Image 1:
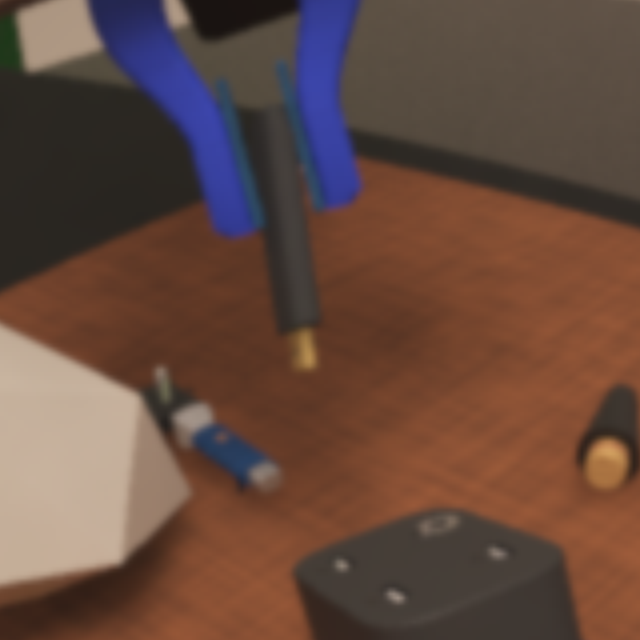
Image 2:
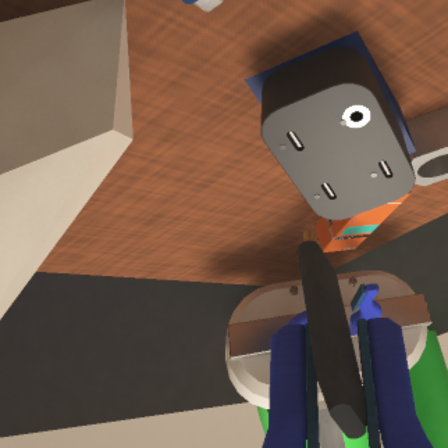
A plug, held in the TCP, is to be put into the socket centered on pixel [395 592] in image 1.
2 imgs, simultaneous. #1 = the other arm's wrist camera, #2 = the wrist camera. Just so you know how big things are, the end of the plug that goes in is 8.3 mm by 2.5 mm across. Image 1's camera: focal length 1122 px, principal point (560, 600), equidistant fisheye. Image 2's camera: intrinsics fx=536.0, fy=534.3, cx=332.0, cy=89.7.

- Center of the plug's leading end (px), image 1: (305, 369)
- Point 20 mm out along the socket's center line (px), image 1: (363, 477)
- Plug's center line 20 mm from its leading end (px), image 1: (288, 256)
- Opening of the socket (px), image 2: (328, 191)
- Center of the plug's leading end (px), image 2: (312, 241)
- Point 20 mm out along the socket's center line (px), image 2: (334, 240)
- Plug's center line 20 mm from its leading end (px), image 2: (325, 303)
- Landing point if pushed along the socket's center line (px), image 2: (305, 146)
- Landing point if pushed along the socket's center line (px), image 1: (358, 562)
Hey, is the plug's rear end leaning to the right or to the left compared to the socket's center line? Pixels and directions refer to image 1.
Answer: Right
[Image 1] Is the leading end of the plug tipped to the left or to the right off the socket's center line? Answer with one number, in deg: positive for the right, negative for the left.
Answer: -5
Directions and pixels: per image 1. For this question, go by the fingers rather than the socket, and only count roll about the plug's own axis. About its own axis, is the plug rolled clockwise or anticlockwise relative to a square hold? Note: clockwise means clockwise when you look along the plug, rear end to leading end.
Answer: Anticlockwise
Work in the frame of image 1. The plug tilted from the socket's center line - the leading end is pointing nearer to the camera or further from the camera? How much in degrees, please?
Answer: Nearer, 9 deg
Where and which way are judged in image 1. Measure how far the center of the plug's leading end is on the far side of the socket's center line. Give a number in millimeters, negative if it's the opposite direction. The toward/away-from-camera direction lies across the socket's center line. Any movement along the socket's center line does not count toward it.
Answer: 20.7
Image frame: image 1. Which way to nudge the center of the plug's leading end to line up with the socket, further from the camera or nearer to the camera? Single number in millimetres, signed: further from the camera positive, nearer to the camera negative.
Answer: -20.7
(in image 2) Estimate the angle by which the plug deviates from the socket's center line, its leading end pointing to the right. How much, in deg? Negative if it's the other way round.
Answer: -5
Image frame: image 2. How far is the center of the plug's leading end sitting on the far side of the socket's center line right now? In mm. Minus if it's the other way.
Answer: -20.4
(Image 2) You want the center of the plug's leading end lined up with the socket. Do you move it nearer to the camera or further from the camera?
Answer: Further
